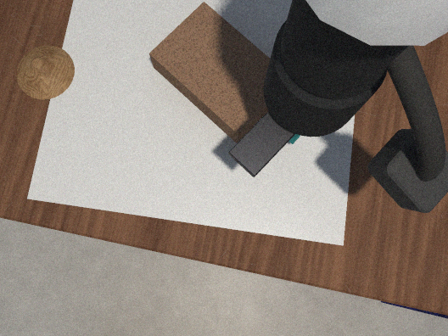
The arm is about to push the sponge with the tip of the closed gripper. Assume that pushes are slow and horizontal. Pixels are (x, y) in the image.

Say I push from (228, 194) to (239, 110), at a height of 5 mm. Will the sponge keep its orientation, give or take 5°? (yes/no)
no
